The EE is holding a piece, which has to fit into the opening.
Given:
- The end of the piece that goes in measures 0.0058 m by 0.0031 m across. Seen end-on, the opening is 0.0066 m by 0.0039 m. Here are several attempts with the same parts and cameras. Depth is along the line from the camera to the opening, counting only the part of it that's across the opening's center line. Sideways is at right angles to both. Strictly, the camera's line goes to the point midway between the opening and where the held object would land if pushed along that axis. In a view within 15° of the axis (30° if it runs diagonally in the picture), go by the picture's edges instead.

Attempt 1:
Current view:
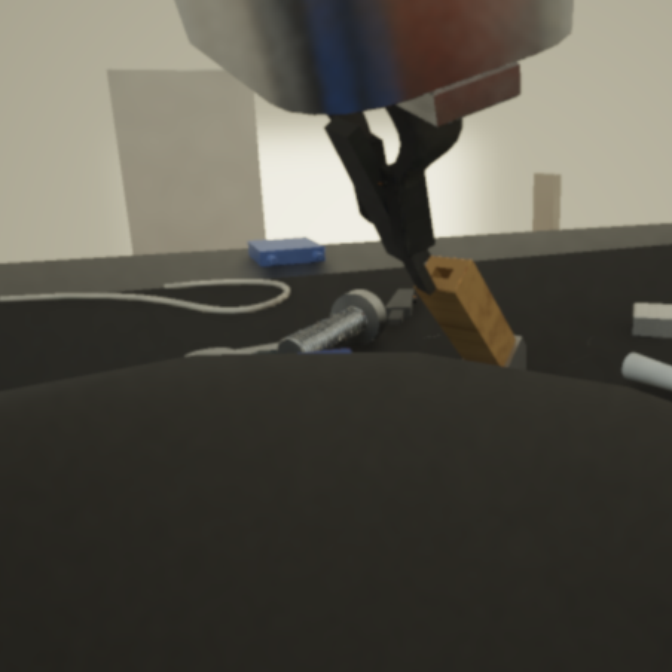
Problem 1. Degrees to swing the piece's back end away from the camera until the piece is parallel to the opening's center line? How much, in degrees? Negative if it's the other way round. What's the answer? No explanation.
+5.4
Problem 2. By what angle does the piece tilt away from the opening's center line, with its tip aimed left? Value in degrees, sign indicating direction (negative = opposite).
+3.9
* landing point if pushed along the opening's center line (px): (430, 293)

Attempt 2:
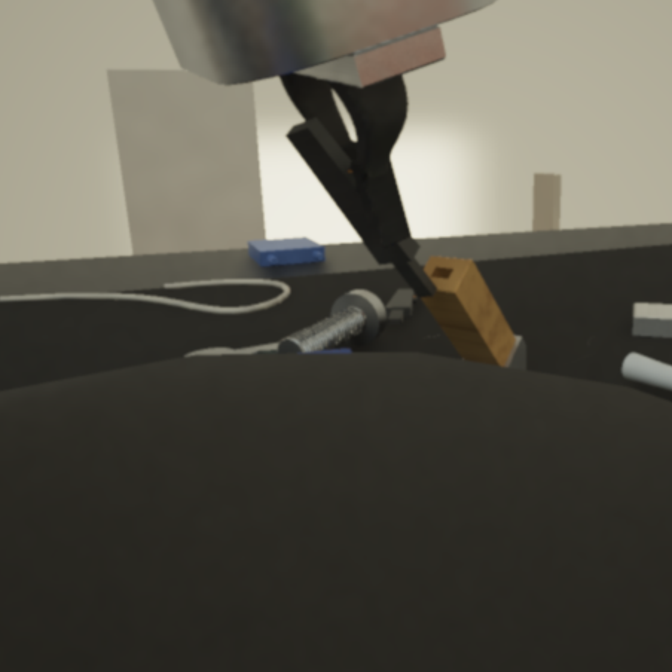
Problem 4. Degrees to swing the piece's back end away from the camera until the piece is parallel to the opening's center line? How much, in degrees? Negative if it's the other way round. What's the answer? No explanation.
-9.8
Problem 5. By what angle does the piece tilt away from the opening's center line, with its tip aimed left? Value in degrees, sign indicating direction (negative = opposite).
-3.4
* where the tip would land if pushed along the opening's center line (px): (429, 294)

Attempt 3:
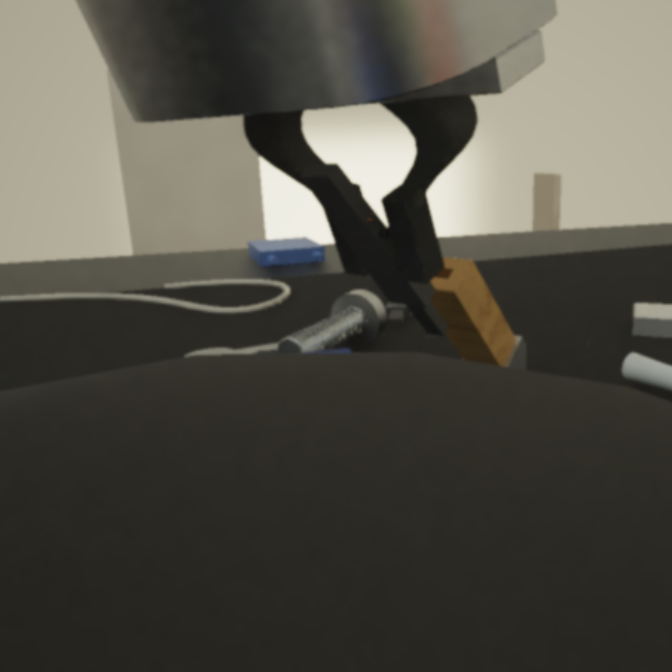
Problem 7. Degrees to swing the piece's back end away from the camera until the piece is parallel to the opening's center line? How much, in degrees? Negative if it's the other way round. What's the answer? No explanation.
-1.7
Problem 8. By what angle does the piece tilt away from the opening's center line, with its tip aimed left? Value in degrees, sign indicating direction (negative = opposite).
-1.3
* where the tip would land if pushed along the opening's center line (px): (439, 331)

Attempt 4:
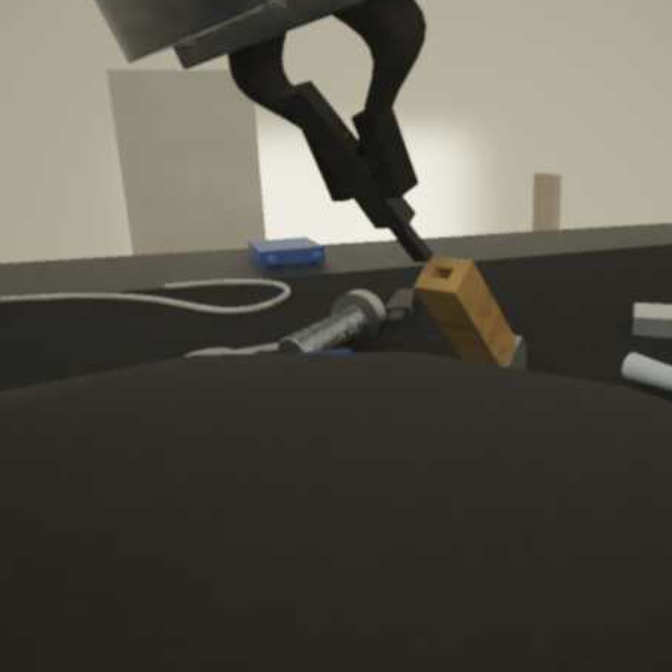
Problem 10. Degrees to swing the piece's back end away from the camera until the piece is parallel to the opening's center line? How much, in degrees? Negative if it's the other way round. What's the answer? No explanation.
-5.2
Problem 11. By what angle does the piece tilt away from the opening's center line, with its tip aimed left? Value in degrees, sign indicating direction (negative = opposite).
-4.1
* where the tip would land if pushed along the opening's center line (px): (434, 275)

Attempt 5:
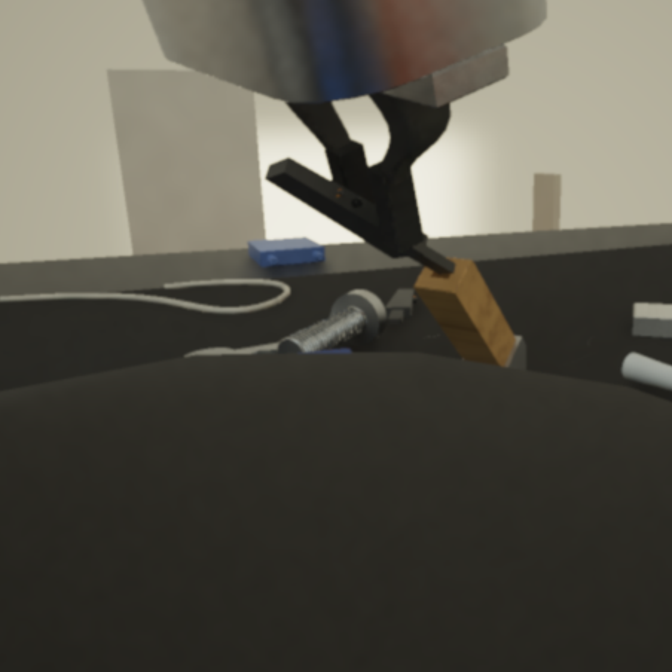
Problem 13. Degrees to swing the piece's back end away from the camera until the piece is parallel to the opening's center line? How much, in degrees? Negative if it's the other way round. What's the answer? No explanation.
+1.4
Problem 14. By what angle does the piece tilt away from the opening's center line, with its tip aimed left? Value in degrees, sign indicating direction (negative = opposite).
-21.0
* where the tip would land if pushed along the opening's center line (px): (452, 276)
